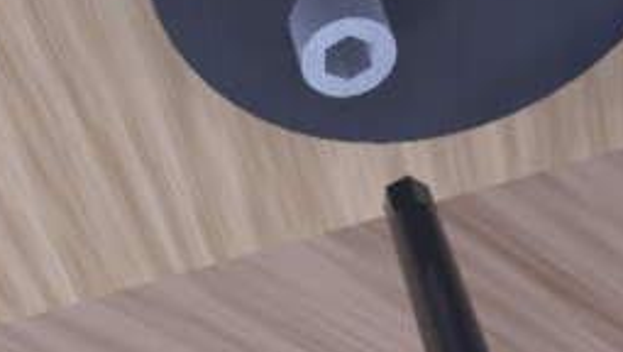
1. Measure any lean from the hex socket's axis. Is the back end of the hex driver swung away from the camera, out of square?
No

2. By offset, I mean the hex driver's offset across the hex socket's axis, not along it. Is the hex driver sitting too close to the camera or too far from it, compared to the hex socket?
Too far

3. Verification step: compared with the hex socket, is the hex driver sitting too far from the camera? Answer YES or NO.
YES

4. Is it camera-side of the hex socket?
No.

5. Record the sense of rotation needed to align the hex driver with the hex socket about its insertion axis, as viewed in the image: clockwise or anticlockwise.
anticlockwise

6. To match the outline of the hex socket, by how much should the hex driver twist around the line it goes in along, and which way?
Anticlockwise, 6°.

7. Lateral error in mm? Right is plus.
1.6 mm

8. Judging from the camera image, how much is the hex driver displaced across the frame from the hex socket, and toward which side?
1.6 mm toward the right

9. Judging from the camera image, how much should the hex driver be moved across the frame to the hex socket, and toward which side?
1.6 mm toward the left
